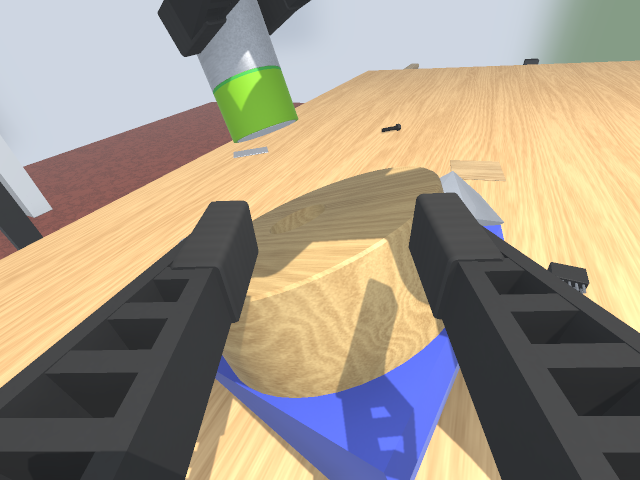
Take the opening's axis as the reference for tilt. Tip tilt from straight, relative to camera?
2° toward the camera.
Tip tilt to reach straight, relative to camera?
2° away from the camera.
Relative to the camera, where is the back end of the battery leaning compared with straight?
Away from the camera
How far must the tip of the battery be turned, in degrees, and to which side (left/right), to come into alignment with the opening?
4 degrees, right
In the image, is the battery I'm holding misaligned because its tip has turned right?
No
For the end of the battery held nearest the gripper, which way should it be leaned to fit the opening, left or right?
left
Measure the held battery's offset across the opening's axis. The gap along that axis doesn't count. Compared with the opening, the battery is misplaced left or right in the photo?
Right
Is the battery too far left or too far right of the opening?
right
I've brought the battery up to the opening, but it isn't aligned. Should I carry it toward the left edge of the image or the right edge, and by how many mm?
The left edge, 4 mm
